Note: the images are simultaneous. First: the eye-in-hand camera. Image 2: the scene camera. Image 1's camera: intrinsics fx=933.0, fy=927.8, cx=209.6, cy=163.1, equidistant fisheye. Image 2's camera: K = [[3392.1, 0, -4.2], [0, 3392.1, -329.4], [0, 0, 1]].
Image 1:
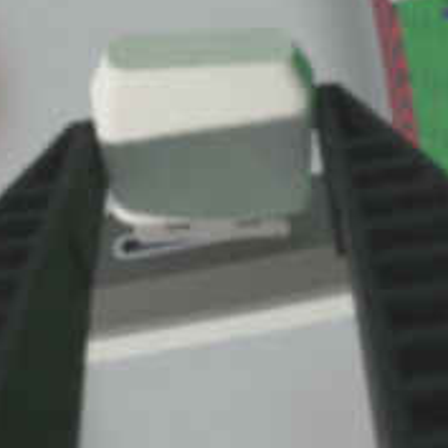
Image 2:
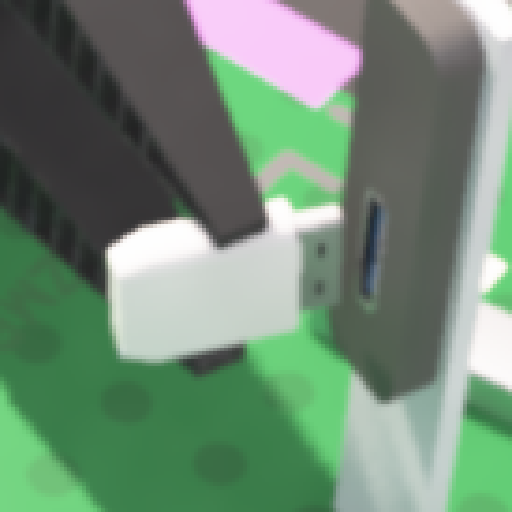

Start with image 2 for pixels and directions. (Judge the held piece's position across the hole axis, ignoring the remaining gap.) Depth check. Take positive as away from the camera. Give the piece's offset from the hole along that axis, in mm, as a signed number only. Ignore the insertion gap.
+5.7
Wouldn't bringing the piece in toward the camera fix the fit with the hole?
Yes
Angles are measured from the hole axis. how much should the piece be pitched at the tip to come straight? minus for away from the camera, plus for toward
-13°
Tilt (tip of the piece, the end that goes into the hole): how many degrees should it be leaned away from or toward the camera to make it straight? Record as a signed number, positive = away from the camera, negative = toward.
13°
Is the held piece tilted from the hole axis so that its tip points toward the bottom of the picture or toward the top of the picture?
down
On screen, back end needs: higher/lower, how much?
Lower, 9°
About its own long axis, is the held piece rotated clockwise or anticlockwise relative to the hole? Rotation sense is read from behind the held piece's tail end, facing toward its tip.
clockwise
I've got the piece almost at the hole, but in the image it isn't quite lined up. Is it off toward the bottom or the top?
top
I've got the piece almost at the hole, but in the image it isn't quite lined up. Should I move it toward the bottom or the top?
bottom
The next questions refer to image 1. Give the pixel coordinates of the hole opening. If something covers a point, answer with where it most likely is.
x=194, y=233
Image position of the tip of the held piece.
x=214, y=230
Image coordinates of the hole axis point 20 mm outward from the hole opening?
x=171, y=138
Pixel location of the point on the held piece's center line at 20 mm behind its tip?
x=208, y=149
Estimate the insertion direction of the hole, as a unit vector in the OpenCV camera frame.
[0.18, 0.82, 0.54]
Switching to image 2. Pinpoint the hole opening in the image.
x=370, y=251
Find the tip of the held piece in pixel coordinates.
x=338, y=254
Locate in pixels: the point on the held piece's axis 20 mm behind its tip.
x=228, y=279
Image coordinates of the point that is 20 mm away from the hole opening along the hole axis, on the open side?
x=271, y=291
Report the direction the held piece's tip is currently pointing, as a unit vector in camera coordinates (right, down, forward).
[0.97, -0.19, 0.11]
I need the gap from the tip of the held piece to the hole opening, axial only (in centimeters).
0.33
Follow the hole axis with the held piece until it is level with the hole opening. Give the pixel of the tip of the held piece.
x=355, y=248
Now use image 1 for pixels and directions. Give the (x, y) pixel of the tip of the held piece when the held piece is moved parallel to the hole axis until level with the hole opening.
x=218, y=245
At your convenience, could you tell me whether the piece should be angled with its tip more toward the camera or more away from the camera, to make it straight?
Toward
